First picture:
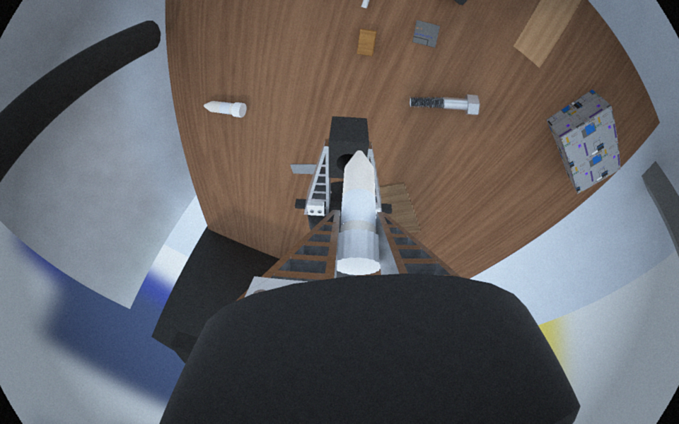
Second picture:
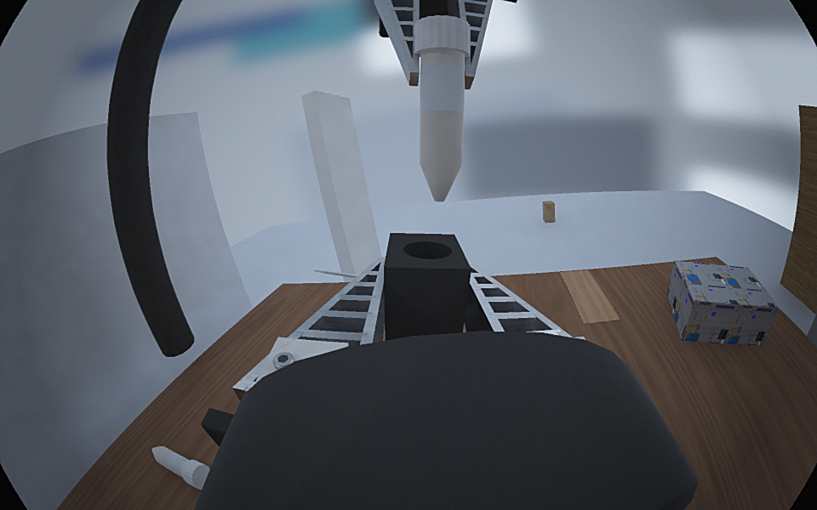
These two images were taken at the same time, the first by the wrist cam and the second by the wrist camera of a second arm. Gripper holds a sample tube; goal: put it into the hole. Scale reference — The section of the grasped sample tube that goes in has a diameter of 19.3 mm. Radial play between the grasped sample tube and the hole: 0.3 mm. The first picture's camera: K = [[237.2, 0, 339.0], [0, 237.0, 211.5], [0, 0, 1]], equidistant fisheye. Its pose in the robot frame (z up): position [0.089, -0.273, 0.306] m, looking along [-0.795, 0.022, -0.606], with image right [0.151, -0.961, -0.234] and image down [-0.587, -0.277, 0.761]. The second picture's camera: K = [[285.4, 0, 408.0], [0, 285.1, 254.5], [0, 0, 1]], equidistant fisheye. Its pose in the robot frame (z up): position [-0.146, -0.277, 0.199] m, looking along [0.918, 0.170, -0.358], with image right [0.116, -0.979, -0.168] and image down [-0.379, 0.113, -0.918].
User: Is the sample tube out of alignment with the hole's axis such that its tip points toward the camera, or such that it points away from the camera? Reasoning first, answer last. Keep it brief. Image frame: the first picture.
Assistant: Tip at (359, 153)
50 mm back along its center line: (358, 211)
If it were straight, that would be at (360, 209)
The difference has a component of 2.7 px away from the camera
At about 1.09 px/mm, that's 2.7 / 1.09 = 2.5 mm
Its back end leans asin(2.5 / 50) = 3° that way, so its tip points toward the camera
Answer: toward

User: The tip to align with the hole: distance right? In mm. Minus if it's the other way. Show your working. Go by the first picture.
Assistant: Tip at (359, 153), hole at (348, 163)
Gap along the axis ≈ 15.6 mm
Pushed straight in, it lands at (359, 140)
Its miss has a component of 10.4 px right
Scale that way ≈ 1.28 px/mm
Offset = 10.4 / 1.28 = 8.1 mm
Answer: -8.1

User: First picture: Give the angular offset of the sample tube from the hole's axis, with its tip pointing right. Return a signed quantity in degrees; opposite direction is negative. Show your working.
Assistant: Tip at (359, 153)
50 mm back along its center line: (358, 211)
If it were straight, that would be at (360, 209)
The difference has a component of 1.9 px left
At about 1.78 px/mm, that's 1.9 / 1.78 = 1.1 mm
Its back end leans asin(1.1 / 50) = 1° that way, so its tip points right
Answer: 1

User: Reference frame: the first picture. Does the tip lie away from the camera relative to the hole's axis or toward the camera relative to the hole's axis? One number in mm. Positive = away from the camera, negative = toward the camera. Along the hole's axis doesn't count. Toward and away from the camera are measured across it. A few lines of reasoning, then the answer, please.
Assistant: The first picture: tip at (359, 153), hole at (348, 163)
The second picture: tip at (439, 200), hole at (427, 249)
Let g be the gap along the axis, d the offset away from the first picture's camera, and s the offset to the right in the first picture
s ≈ 8.2 mm
In the first picture it looks -7.5 mm out along the axis: 0.65 g + 0.76 d - 0.02 s = -7.5
In the second picture it looks 23.2 mm out along the axis: 0.93 g - 0.35 d + 0.06 s = 23.2
Solving: g = 15.7 mm, d = -23.1 mm
Answer: -23.1

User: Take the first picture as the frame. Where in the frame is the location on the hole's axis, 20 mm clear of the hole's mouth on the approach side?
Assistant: (348, 180)

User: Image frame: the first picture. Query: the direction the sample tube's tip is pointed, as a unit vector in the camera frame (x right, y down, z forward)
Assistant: [0.06, -0.82, 0.56]

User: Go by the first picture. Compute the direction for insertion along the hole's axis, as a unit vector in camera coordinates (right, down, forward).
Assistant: [0.04, -0.79, 0.61]

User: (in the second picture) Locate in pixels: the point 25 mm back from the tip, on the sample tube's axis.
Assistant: (441, 147)

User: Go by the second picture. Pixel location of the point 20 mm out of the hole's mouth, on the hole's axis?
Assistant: (429, 200)

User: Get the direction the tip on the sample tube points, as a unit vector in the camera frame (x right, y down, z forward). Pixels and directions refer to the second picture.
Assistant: [-0.01, 0.91, 0.42]

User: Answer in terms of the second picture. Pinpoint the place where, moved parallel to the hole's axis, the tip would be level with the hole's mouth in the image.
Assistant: (437, 232)
